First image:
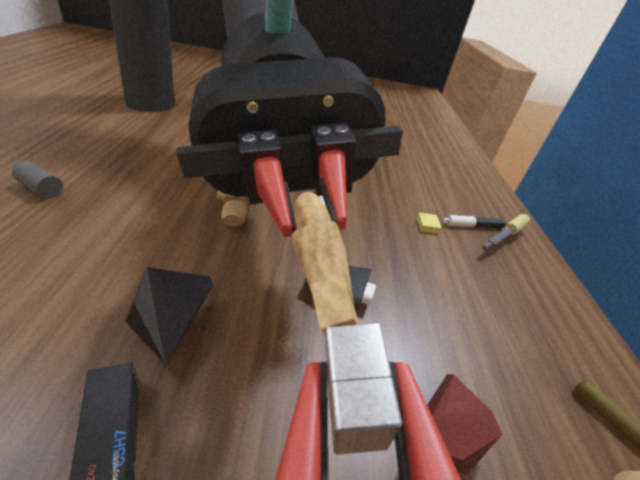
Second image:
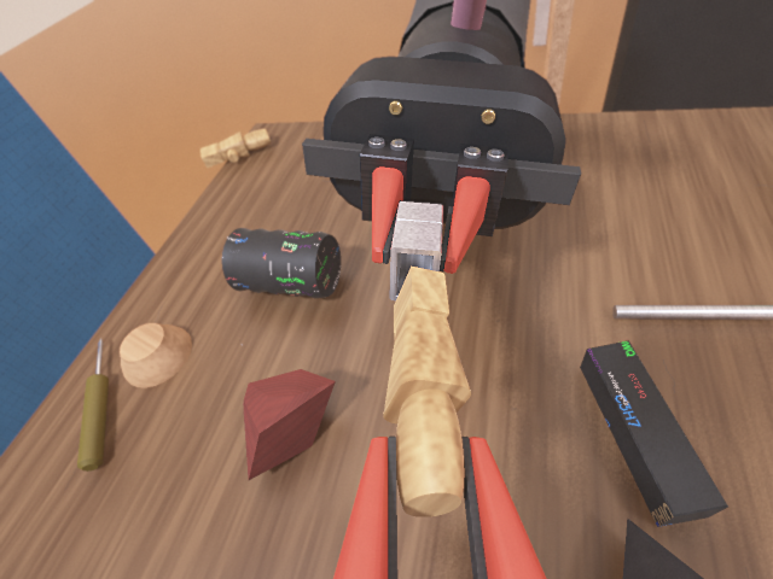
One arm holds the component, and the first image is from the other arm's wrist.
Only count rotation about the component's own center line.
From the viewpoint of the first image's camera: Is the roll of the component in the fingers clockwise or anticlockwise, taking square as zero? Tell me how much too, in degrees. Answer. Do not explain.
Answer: 15° anticlockwise
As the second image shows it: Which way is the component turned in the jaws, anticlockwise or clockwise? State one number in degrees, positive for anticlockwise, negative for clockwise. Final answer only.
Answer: -15
